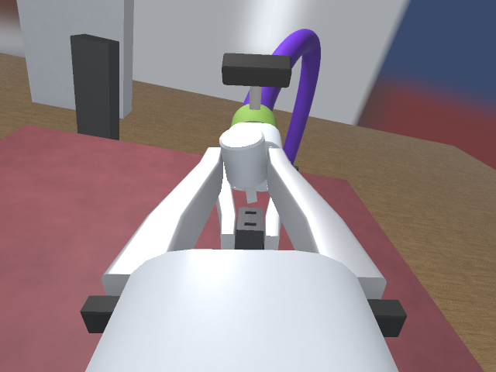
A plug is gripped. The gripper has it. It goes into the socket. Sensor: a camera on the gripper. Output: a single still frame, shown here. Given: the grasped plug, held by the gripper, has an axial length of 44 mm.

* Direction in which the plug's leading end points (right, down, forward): [0.12, 0.80, 0.59]
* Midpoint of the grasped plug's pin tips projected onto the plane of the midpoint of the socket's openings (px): (249, 215)
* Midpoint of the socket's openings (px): (250, 218)
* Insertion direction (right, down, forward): [-0.02, 0.88, 0.47]
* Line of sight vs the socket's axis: 53 deg

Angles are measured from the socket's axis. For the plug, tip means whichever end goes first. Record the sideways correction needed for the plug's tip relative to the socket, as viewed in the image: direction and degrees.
Left, 8°
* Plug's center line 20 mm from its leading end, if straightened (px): (251, 168)
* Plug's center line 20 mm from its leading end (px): (246, 171)
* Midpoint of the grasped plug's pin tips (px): (250, 196)
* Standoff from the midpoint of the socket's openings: 16 mm
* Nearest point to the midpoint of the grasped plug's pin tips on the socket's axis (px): (251, 198)

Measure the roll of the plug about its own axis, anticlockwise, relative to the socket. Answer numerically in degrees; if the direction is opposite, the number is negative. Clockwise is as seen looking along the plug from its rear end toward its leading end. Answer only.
+13

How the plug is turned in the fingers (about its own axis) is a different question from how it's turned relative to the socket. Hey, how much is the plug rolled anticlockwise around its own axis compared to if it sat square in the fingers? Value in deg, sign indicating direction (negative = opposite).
+12

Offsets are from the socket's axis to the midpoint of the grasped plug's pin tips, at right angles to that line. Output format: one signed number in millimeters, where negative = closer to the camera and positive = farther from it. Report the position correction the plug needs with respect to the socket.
-3

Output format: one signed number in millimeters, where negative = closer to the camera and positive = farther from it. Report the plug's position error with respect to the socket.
3

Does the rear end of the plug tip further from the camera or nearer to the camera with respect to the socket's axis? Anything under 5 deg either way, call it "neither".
Nearer

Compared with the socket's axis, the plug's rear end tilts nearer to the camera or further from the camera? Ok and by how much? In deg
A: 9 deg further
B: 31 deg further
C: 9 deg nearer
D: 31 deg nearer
C
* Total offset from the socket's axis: 3 mm
